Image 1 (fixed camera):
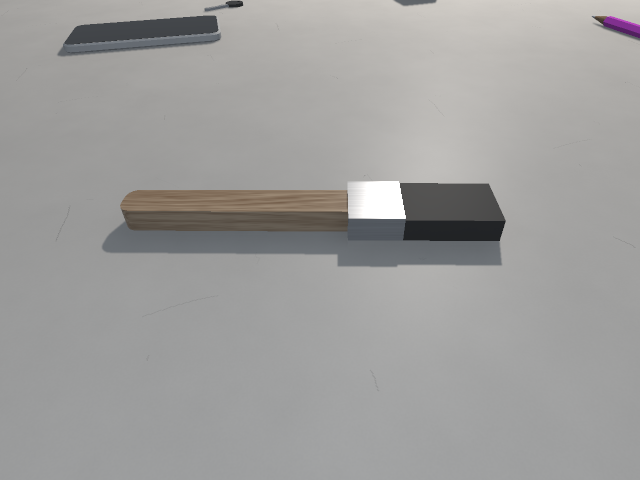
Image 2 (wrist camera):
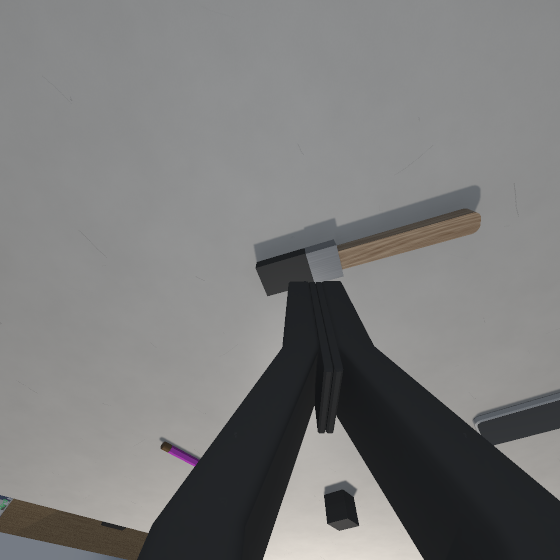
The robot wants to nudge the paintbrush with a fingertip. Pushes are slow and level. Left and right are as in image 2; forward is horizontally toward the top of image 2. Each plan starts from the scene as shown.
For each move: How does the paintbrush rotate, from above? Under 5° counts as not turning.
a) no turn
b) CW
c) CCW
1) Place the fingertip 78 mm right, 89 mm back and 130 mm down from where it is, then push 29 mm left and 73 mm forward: c
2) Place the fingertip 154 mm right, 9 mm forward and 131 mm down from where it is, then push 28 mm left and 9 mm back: a
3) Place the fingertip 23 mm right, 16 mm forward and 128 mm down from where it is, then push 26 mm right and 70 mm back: c
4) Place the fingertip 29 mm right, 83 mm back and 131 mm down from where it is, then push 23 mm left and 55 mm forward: b
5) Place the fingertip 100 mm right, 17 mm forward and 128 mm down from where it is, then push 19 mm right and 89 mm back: b
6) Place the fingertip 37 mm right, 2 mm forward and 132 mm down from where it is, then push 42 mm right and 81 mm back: b
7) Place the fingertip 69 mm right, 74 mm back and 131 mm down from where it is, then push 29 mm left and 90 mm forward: c
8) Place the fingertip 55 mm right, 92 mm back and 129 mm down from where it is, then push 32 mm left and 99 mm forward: b
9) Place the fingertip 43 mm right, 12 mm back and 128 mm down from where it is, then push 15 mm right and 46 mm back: b
